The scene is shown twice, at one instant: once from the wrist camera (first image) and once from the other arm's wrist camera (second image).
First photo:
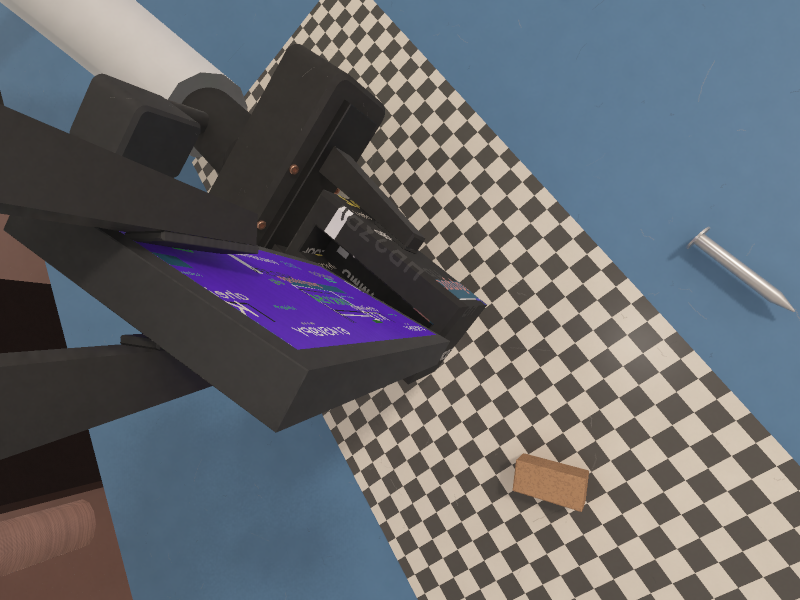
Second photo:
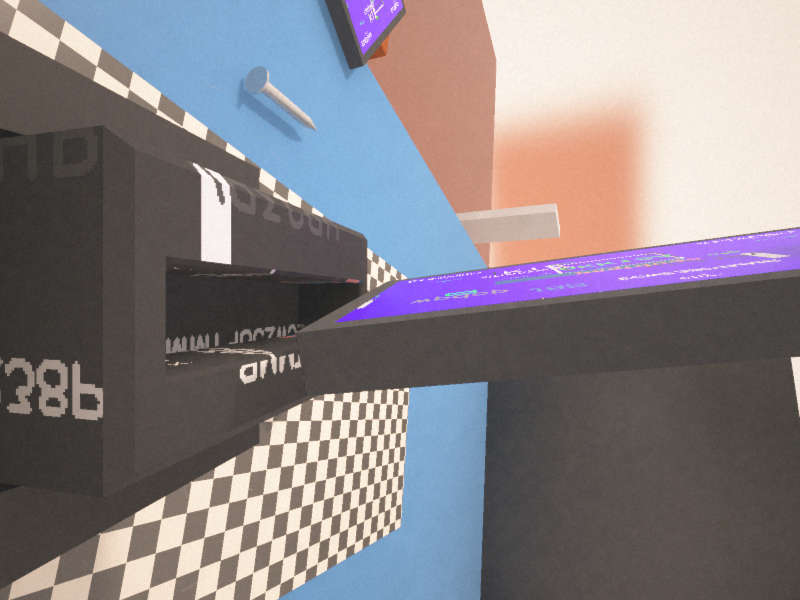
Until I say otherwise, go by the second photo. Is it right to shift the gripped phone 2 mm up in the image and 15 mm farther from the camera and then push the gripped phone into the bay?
Not yet. That move goes the wrong way. Tilt the gripped phone's back end 7° down in the image and 3° closer to the camera, pivoting on its tip. Twist it 10° clockwise, as seen from its back end. Shift the gripped phone 2 mm up in the image and 15 mm closer to the camera. Then slide it straight in.

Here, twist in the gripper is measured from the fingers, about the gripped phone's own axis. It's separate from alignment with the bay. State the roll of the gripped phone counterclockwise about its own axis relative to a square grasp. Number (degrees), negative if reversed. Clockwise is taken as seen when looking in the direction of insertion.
-26
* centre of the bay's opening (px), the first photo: (360, 285)
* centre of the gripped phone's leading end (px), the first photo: (373, 311)
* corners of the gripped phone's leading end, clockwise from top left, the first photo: (316, 262), (450, 341), (437, 364), (304, 284)
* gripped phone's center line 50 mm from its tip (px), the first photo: (317, 306)
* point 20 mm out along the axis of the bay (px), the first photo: (336, 284)
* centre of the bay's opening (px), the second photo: (301, 312)
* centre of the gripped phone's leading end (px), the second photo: (358, 321)
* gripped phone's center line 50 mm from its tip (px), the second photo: (586, 295)
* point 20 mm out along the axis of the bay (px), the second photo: (395, 313)
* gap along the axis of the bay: 7 mm
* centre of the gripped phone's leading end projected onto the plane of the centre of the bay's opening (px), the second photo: (330, 320)
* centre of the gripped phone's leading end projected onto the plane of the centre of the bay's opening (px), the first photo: (381, 310)

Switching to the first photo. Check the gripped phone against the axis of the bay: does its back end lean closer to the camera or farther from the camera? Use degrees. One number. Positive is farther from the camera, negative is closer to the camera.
-7
